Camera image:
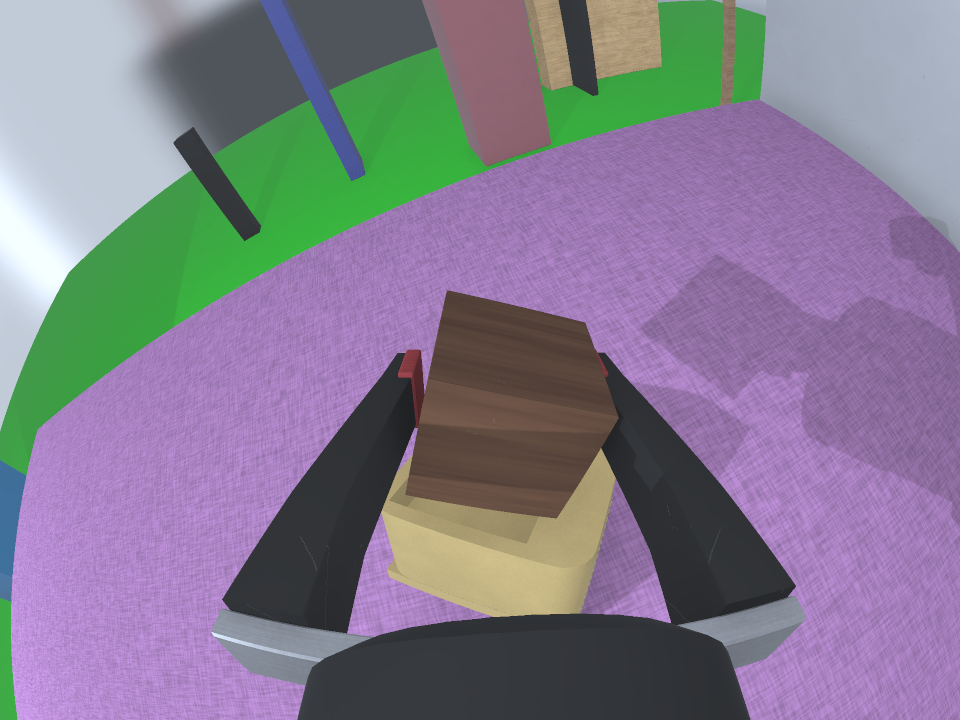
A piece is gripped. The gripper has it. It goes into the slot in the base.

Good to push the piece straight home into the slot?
Not yet. Tilt the piece's tail end 15.4 degrees left and 8.7 degrees to the far side, pivoting on its leading end. Turn it 22.8 degrees clockwise, as seen from its tail end. Move the piece 8.9 mm to the far side. Then slide it straight in.

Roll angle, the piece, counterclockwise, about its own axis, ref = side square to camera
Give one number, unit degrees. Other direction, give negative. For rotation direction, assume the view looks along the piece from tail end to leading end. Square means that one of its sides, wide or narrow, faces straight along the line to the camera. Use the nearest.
13.4
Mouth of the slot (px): (483, 474)
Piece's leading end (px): (484, 452)
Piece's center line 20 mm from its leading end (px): (499, 411)
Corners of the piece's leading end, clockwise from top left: (424, 394), (544, 418), (556, 518), (405, 495)
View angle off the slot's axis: 47.9 degrees
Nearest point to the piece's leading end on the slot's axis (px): (481, 437)
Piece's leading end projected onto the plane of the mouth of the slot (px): (486, 490)
